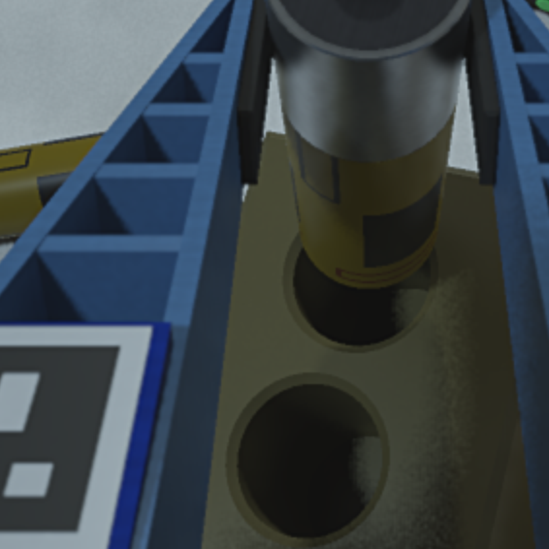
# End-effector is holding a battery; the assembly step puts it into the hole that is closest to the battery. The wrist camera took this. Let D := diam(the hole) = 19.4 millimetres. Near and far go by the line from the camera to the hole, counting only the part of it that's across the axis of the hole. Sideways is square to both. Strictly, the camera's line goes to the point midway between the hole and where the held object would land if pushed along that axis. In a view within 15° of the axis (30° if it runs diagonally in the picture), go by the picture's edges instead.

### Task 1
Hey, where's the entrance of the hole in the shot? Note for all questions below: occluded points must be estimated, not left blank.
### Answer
(359, 273)
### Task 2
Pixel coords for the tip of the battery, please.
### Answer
(368, 221)
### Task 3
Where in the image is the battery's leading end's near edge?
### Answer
(404, 280)
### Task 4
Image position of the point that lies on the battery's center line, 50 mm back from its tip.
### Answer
(368, 44)
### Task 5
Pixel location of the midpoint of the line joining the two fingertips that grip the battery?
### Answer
(368, 9)
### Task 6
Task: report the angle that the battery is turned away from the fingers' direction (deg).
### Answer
59°
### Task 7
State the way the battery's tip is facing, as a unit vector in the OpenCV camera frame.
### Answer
[0.00, 0.46, 0.89]
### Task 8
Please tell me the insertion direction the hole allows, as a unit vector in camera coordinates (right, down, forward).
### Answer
[0.19, 0.45, 0.87]
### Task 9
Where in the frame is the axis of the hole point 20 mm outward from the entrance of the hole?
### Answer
(328, 225)
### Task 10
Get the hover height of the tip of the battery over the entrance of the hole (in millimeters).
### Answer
9.9 mm
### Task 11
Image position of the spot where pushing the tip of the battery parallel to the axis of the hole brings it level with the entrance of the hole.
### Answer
(382, 244)
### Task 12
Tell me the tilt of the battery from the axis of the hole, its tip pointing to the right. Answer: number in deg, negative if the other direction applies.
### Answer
-9
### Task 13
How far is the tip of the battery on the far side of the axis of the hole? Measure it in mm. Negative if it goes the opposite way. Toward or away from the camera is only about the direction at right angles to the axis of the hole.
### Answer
1.7
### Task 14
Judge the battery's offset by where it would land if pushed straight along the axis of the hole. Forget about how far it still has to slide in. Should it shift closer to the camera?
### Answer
Yes
